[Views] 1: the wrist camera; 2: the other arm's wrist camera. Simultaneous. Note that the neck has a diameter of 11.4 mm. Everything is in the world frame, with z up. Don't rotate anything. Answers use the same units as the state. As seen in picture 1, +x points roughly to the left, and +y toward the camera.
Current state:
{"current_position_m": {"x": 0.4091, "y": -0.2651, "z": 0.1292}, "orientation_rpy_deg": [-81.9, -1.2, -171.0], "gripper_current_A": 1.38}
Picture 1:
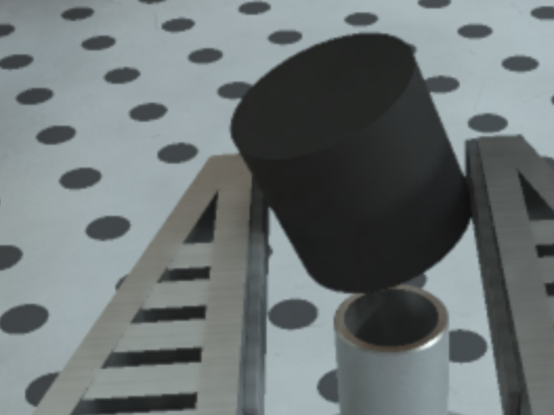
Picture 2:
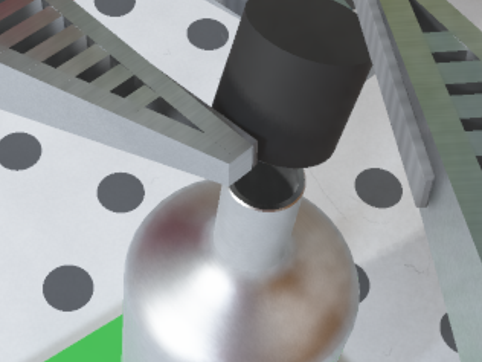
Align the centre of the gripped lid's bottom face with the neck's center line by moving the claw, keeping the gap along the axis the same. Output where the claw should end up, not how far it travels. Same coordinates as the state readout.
{"x": 0.4091, "y": -0.2658, "z": 0.1292}

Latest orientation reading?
[-81.9, -1.2, -171.0]
